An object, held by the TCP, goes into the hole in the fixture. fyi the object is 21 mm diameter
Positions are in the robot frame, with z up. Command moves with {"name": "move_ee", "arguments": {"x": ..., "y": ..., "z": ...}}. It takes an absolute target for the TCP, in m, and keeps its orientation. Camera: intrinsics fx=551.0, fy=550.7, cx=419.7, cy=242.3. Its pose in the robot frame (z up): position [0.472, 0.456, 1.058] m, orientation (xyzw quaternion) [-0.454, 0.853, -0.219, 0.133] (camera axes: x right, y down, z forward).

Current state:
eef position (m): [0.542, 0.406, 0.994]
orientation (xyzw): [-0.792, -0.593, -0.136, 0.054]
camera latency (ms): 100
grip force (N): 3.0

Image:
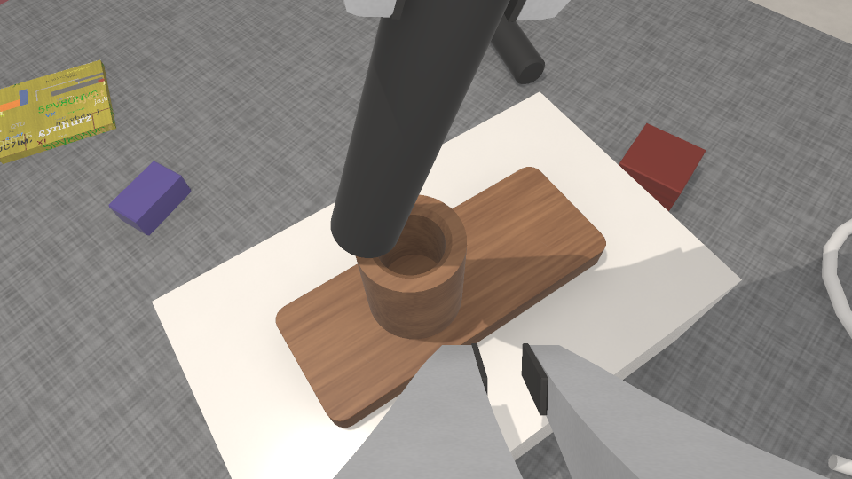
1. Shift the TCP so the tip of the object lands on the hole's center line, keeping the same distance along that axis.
{"name": "move_ee", "arguments": {"x": 0.532, "y": 0.396, "z": 0.994}}
